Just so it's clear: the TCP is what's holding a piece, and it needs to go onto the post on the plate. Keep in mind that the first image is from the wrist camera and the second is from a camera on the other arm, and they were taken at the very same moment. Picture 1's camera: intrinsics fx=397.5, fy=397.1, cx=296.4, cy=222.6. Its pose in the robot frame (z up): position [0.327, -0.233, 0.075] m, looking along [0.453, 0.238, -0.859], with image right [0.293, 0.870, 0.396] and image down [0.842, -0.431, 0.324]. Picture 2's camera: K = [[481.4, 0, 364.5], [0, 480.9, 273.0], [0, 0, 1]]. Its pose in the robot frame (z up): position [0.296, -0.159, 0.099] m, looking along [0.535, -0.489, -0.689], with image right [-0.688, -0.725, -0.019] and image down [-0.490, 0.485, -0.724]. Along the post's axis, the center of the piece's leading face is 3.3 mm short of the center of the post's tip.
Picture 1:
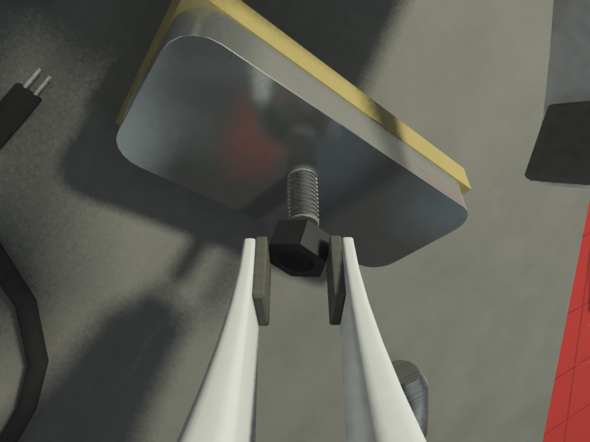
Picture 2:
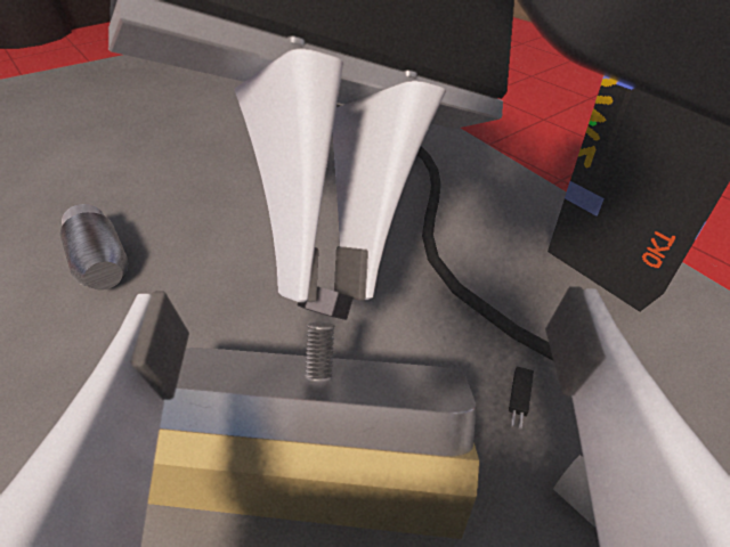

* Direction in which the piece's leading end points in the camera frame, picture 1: [0.26, -0.77, 0.58]
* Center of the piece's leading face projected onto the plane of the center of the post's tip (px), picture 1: (302, 225)
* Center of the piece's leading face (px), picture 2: (321, 313)
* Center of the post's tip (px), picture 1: (302, 225)
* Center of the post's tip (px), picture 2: (321, 324)
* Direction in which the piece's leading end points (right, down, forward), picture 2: [-0.28, 0.96, -0.07]
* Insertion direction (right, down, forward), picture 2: [-0.05, 1.00, 0.08]
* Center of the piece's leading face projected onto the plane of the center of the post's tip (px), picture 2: (321, 324)
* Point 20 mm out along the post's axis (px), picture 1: (304, 303)
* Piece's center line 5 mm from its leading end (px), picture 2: (326, 296)
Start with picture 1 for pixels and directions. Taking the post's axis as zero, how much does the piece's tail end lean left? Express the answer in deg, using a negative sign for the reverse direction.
15.6
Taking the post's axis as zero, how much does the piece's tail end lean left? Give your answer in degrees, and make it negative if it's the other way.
15.6
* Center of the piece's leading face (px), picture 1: (303, 236)
